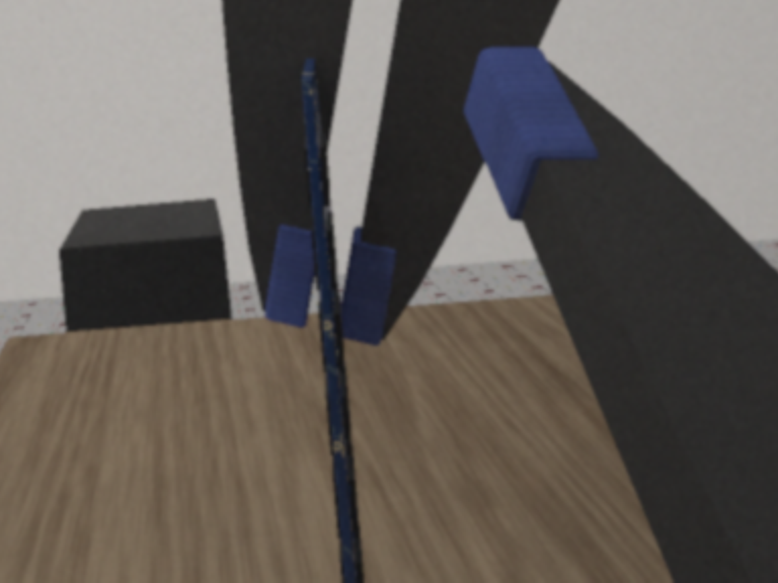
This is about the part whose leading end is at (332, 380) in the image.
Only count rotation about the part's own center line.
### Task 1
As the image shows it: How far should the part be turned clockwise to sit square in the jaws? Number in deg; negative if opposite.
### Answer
+14
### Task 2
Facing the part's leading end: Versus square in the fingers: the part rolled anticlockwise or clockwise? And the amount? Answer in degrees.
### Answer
14° anticlockwise
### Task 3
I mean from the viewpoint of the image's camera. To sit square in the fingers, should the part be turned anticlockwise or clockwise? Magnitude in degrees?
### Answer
14° clockwise
